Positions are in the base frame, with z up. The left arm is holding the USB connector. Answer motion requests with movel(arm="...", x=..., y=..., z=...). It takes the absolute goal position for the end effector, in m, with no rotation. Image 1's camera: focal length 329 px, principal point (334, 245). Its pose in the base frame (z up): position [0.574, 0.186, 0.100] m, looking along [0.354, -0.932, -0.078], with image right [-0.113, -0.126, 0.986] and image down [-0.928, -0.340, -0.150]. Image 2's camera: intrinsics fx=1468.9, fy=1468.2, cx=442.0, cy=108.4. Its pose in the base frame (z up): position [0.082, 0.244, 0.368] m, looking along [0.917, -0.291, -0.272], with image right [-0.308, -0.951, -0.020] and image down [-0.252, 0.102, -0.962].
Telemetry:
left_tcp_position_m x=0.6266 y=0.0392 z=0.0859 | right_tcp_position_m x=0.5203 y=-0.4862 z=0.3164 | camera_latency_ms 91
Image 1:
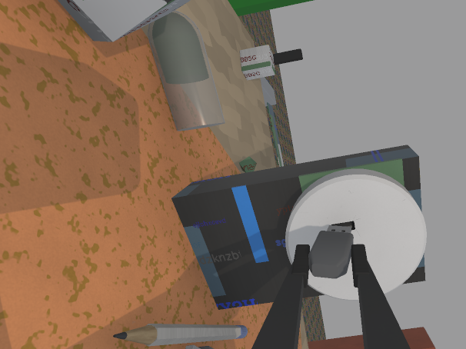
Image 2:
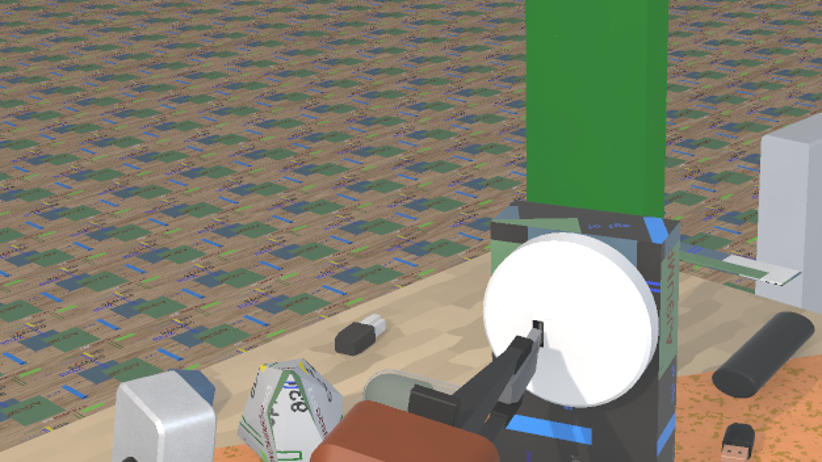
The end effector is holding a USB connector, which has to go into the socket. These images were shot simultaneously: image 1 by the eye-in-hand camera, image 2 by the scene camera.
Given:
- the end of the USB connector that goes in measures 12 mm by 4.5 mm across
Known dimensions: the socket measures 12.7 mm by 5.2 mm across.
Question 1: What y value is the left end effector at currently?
0.0392
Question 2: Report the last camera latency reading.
91 ms
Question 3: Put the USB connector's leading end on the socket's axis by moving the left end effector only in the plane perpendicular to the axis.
movel(arm="left", x=0.6266, y=0.0392, z=0.0875)
